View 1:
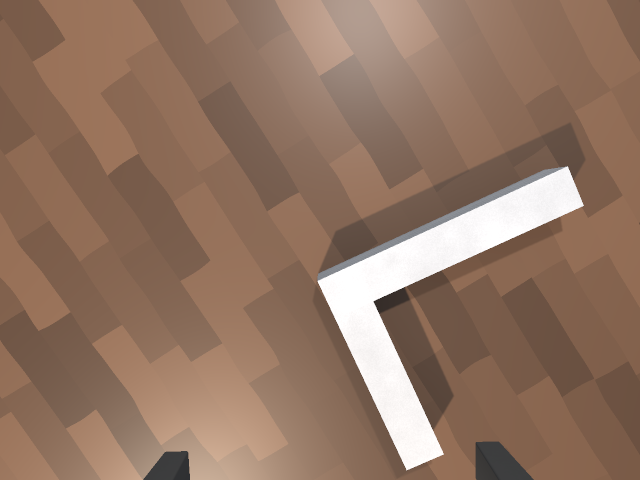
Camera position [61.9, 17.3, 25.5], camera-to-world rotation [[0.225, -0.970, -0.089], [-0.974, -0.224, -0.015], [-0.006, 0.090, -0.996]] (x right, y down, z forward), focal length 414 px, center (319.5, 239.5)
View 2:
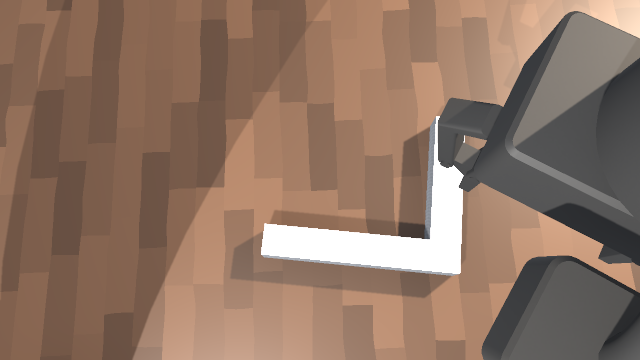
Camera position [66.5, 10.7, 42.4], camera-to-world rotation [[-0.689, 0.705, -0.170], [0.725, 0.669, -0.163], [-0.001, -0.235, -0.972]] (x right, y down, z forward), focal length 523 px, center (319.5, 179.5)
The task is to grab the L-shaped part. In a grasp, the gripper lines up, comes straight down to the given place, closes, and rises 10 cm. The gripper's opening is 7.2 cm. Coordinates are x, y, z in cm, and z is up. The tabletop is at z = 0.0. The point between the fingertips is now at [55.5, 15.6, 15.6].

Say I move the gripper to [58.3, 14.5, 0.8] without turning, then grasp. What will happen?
A finger hits the L-shaped part on the way in.

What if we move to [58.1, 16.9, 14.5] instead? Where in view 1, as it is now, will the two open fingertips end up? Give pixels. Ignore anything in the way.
[173, 348] and [438, 339]

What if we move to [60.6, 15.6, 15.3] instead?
[233, 272] and [523, 262]

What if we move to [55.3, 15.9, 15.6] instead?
[175, 474] and [460, 465]
